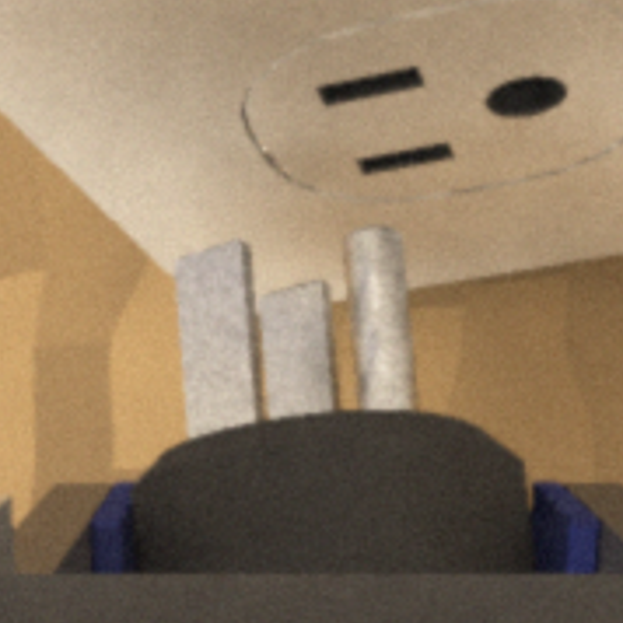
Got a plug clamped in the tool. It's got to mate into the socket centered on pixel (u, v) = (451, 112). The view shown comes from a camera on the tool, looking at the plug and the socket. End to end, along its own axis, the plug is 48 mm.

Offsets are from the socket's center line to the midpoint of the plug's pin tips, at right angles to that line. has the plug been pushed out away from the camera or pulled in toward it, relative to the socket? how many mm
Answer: pushed out away from the camera, 3.3 mm
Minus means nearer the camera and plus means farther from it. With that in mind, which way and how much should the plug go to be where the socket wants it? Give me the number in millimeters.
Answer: -3.3 mm
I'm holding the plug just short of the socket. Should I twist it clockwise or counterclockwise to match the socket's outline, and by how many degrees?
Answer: Clockwise, 15 degrees.
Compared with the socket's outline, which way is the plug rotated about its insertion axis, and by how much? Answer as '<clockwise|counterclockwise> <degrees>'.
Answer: counterclockwise 15
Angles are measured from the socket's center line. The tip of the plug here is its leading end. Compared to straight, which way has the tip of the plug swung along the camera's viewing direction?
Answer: Toward the camera
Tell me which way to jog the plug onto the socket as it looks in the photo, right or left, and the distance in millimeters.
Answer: Right, 12.3 millimeters
